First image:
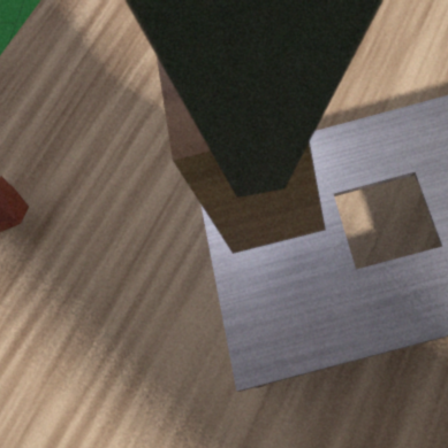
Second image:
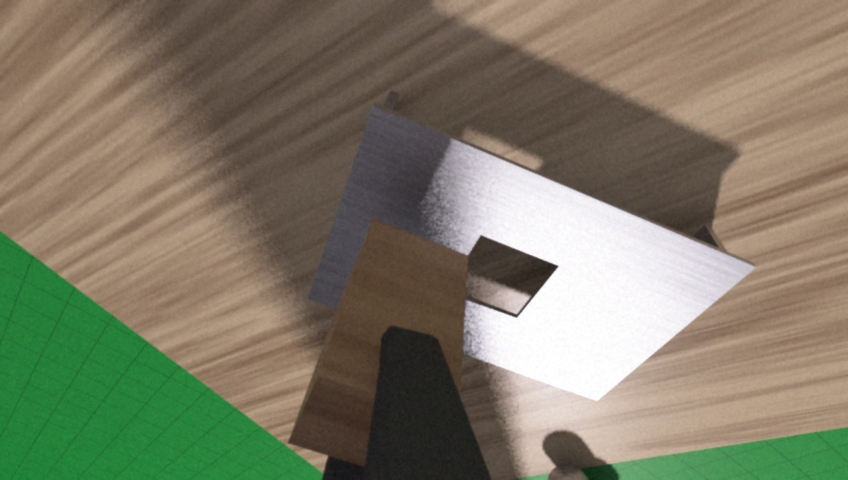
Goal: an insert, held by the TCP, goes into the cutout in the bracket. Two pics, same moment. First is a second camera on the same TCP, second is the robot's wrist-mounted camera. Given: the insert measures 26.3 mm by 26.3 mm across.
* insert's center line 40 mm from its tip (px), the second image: (374, 401)
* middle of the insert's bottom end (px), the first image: (269, 200)
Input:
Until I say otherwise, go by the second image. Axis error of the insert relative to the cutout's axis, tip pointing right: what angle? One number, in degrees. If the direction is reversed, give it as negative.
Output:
0.0
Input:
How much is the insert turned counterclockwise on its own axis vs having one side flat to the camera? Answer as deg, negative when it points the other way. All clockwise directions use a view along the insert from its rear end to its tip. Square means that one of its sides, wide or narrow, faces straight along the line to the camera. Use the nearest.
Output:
-11.4
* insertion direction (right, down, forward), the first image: [0.10, 0.34, 0.94]
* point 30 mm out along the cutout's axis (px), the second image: (502, 354)
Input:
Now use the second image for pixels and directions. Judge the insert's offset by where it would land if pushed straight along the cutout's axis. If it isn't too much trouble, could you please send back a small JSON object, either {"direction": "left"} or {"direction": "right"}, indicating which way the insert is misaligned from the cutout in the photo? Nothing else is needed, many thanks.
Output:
{"direction": "left"}
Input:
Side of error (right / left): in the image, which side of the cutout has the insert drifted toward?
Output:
Left
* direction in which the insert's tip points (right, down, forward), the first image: [0.10, 0.34, 0.94]
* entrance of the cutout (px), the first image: (386, 219)
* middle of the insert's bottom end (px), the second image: (403, 271)
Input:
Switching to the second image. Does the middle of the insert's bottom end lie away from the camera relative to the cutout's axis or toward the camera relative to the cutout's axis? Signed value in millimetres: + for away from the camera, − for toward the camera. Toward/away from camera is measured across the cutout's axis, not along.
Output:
-17.2
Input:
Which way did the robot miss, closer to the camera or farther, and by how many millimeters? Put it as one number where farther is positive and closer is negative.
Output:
-17.2 mm
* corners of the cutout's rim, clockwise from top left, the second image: (480, 234), (559, 265), (517, 318), (445, 292)
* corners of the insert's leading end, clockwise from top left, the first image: (217, 173), (304, 151), (325, 230), (232, 253)
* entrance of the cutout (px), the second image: (500, 279)
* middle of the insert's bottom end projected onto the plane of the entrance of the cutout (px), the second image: (412, 229)
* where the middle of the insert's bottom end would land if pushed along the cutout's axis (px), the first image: (280, 229)
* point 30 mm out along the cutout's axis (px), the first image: (390, 168)
